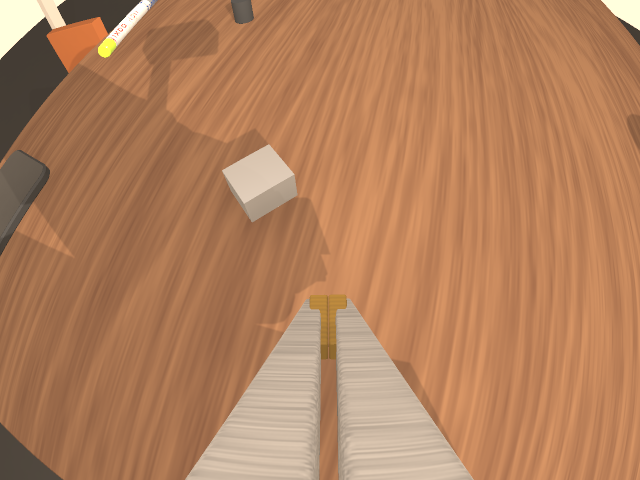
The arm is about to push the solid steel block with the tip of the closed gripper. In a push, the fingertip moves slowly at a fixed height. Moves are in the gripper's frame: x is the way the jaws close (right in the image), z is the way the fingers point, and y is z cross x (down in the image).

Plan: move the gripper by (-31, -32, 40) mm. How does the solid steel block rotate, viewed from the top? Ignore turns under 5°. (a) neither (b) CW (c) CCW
b
